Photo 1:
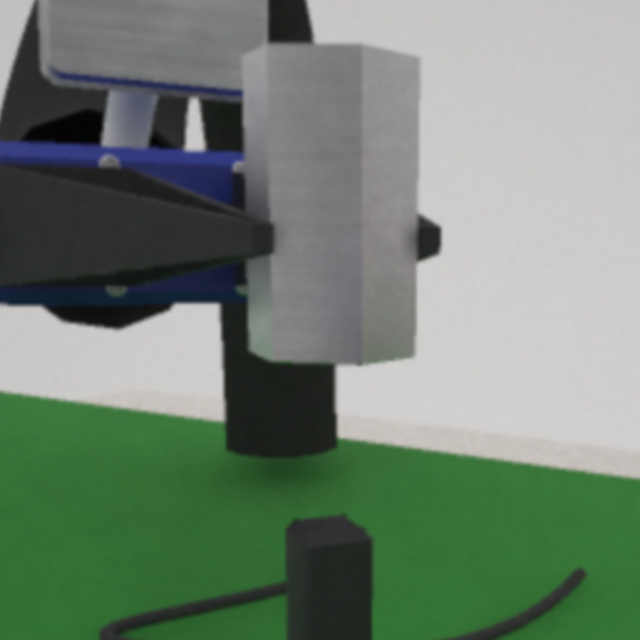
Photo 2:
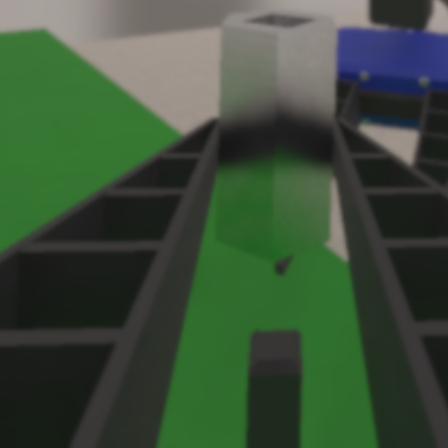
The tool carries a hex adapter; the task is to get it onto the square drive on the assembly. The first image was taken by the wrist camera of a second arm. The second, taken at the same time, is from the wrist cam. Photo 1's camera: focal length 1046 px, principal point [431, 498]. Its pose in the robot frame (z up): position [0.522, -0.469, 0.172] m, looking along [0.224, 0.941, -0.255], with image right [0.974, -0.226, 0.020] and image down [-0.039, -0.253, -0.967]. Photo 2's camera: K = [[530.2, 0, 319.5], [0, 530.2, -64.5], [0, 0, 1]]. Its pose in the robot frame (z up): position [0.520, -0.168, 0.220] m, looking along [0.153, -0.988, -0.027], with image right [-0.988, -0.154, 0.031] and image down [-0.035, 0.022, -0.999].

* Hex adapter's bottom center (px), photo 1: [331, 354]
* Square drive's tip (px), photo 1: [328, 523]
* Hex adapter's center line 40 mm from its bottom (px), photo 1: [330, 109]
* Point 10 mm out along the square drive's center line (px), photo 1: [328, 468]
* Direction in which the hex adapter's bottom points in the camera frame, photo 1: [-0.02, 0.97, 0.26]
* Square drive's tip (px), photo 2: [275, 344]
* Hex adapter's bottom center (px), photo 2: [274, 223]
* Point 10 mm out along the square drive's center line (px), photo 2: [277, 303]
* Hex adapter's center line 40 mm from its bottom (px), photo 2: [279, 54]
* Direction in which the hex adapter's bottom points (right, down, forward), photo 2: [-0.03, 1.00, 0.03]
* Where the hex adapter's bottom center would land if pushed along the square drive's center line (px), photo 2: [270, 347]
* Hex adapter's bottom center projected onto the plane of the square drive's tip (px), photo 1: [332, 521]
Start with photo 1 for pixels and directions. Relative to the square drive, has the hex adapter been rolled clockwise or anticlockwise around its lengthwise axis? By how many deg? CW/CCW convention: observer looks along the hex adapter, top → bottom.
Clockwise, 31°
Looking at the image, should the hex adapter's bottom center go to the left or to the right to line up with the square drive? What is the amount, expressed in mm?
Left, 0.7 mm
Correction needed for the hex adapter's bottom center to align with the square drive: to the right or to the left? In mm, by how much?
Left, 0.7 mm
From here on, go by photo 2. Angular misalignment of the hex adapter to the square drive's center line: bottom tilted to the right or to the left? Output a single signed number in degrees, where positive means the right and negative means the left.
0
